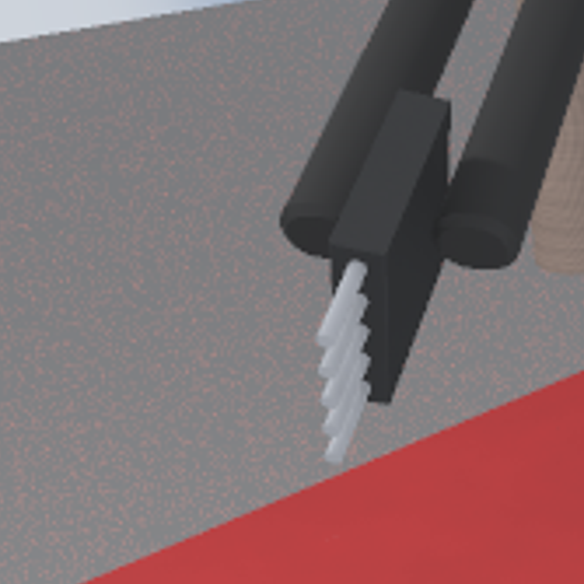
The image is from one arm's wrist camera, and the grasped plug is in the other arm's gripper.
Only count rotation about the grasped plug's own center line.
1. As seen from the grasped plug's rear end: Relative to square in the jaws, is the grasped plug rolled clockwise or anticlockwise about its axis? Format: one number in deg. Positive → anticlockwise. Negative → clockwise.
11

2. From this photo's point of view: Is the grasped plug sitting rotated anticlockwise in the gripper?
no
